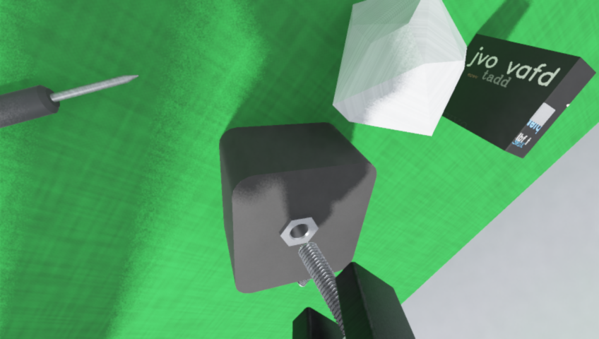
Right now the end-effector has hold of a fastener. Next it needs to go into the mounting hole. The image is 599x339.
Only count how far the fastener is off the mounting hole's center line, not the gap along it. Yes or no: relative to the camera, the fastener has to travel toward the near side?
No

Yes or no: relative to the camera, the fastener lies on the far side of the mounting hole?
No

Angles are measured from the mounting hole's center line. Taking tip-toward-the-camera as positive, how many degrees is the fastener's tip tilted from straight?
7 degrees

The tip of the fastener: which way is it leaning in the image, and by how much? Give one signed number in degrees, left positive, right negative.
5°
